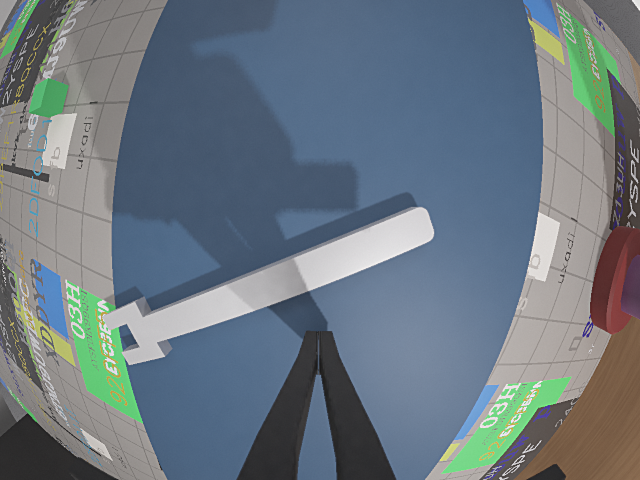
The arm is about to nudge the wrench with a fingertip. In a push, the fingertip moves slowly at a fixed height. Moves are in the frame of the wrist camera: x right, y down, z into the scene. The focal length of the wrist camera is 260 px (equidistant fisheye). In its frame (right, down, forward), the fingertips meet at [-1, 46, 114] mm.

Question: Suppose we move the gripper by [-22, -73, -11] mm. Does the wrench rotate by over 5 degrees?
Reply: Yes

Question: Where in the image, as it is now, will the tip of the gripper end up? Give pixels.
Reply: [264, 175]

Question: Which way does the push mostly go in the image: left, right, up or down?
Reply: up
